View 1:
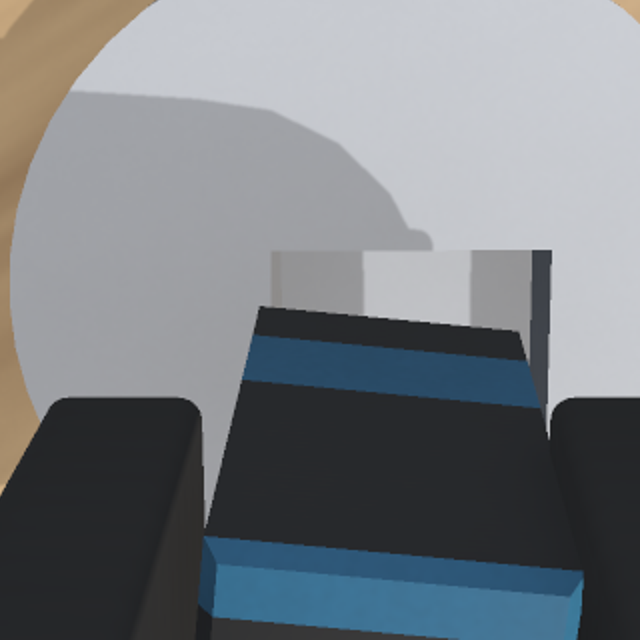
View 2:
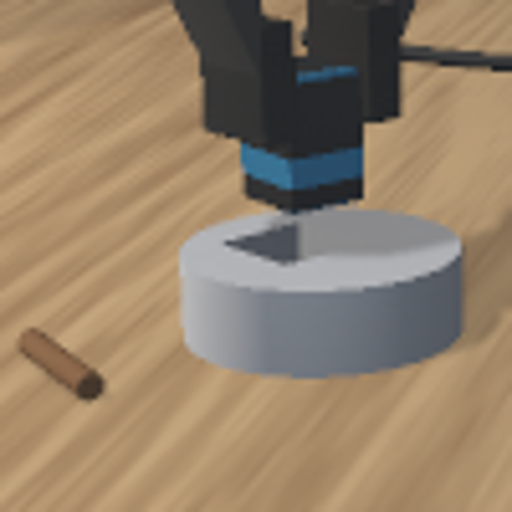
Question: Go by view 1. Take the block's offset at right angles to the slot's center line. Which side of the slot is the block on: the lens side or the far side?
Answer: the lens side

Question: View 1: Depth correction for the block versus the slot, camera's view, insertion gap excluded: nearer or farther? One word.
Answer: farther

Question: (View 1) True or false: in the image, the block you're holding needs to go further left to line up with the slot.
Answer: False

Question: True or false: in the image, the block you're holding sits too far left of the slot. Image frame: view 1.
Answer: True

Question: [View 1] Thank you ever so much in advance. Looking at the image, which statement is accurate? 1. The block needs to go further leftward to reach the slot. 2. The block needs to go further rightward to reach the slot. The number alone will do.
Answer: 2

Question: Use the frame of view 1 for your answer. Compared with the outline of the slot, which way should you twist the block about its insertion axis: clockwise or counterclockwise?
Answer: Twist it counterclockwise.

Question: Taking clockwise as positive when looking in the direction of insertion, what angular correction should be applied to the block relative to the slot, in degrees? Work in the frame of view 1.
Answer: -6°

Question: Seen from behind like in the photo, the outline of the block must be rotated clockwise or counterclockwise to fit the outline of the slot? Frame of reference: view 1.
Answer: counterclockwise

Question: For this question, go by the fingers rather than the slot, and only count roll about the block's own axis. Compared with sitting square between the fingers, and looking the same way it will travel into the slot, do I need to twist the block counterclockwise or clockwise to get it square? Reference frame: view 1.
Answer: counterclockwise

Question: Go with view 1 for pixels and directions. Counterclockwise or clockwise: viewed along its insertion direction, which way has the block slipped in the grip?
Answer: It has slipped clockwise in the grip.
